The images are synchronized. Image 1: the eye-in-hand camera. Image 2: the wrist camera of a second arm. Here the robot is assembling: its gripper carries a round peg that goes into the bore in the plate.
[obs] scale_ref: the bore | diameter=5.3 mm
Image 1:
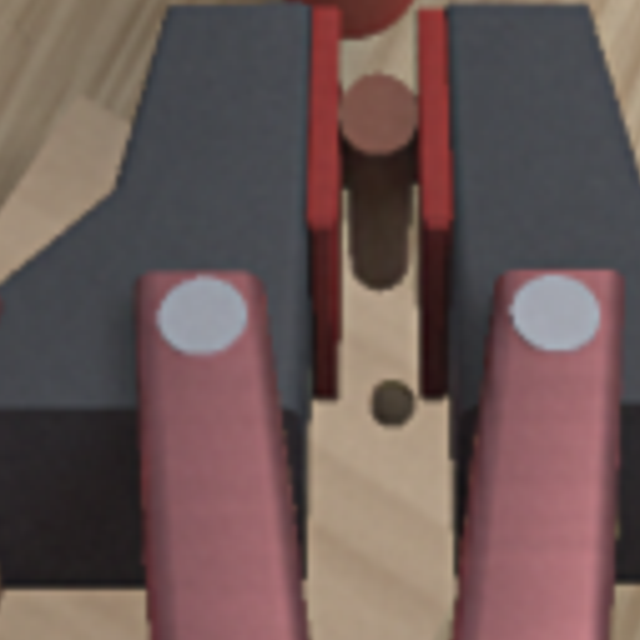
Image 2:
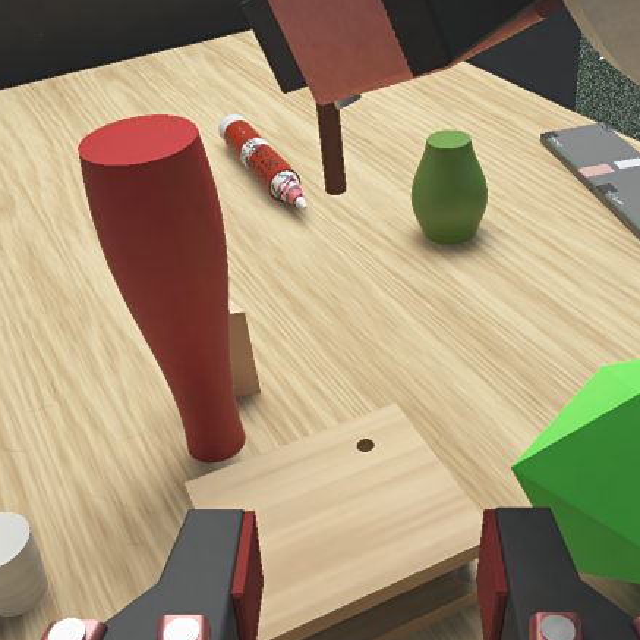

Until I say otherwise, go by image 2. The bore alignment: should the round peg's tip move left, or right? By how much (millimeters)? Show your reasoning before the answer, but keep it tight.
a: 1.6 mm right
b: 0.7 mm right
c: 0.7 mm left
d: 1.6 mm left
Bottom at (336, 189), bore at (365, 445)
Gap along the axis ≈ 84.0 mm
Pushed straight in, it lands at (364, 455)
Its miss has a component of 2.3 px left
Scale that way ≈ 3.49 px/mm
Offset = 2.3 / 3.49 = 0.7 mm
So: b
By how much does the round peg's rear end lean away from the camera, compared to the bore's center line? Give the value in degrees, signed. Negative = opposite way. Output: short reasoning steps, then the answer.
Bottom at (336, 189)
10 mm back along its center line: (331, 148)
If it were straight, that would be at (331, 148)
The difference has a component of 0.7 px towards the camera
At about 1.99 px/mm, that's 0.7 / 1.99 = 0.4 mm
Its rear end leans asin(0.4 / 10) = 2° that way, so its bottom points away from the camera
So: -2
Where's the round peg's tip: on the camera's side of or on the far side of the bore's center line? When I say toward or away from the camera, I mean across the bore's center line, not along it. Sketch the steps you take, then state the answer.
Bottom at (336, 189), bore at (365, 445)
Gap along the axis ≈ 84.0 mm
Pushed straight in, it lands at (364, 455)
Its miss has a component of 9.7 px towards the camera
Scale that way ≈ 2.51 px/mm
Offset = 9.7 / 2.51 = 3.9 mm
So: camera's side
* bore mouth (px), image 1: (392, 403)
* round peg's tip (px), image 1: (379, 260)
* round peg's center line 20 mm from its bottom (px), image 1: (379, 205)
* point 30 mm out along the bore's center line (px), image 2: (357, 365)
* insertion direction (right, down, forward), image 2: [0.06, 0.79, 0.61]
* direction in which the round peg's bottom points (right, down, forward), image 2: [0.06, 0.77, 0.64]
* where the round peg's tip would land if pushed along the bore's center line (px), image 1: (362, 421)
